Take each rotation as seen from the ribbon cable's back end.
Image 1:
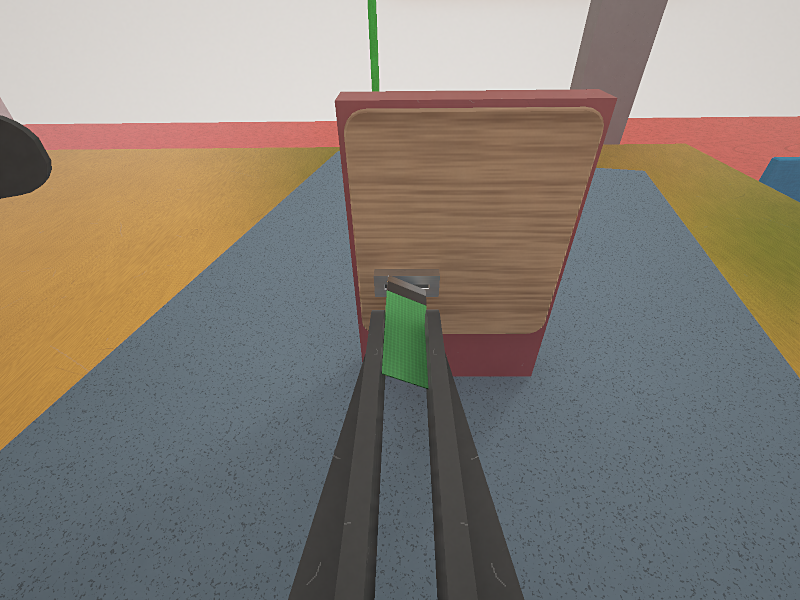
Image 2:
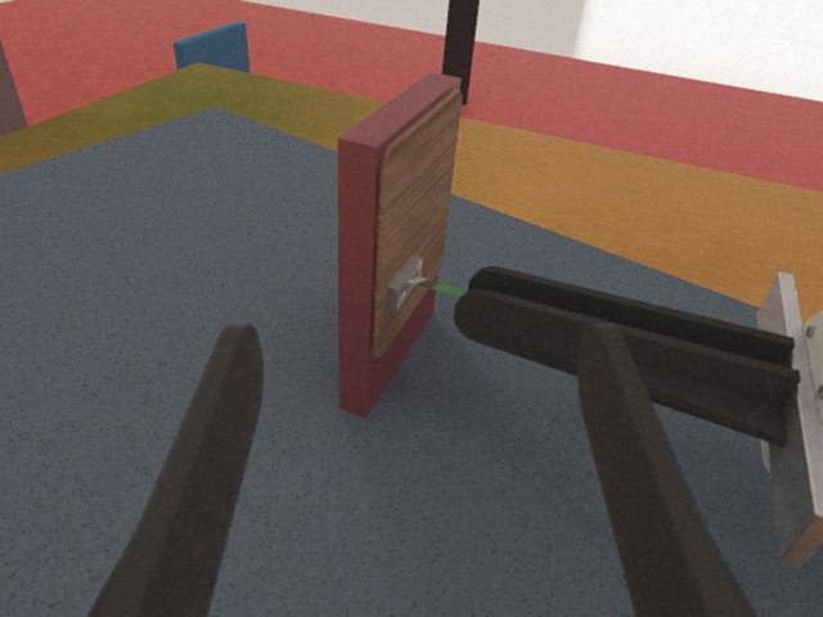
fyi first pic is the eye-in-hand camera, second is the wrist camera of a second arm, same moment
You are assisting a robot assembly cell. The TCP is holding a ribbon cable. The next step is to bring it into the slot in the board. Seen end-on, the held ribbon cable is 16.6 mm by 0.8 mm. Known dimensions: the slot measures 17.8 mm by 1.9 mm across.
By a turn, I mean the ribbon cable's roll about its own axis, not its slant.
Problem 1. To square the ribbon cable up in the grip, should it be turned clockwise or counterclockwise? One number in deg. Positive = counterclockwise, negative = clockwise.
27

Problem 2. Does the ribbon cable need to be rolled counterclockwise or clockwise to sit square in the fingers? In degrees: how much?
27° counterclockwise
